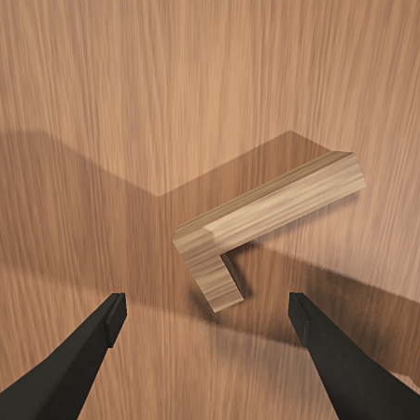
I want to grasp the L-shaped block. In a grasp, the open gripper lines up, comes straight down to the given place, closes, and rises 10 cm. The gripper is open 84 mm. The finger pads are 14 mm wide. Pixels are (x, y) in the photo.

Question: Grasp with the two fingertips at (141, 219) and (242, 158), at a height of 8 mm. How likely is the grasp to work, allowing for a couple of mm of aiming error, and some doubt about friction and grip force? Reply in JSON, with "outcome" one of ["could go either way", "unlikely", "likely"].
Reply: {"outcome": "unlikely"}
